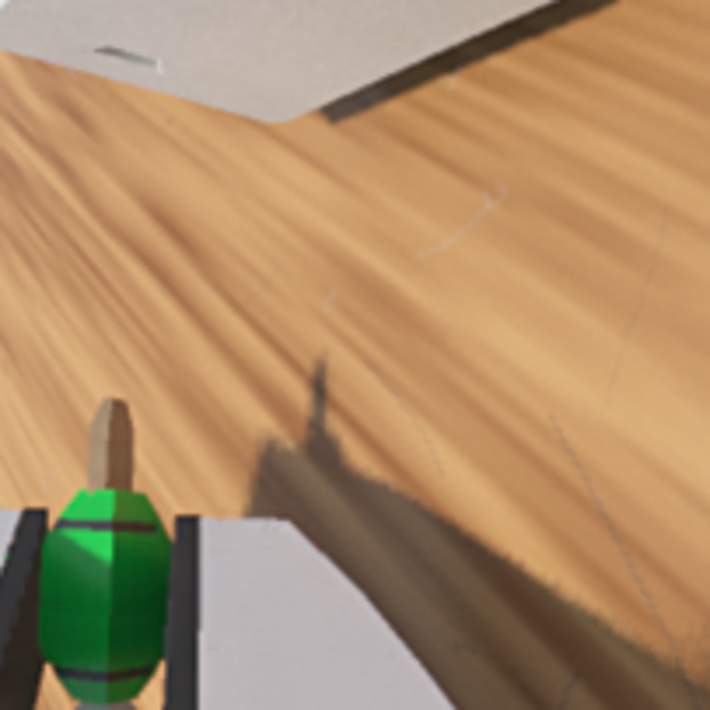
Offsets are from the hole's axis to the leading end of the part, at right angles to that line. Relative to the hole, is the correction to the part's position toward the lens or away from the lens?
Toward the lens

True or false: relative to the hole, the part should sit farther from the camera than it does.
False

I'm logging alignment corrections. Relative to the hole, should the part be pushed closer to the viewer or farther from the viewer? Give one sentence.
It should be pushed closer to the viewer.
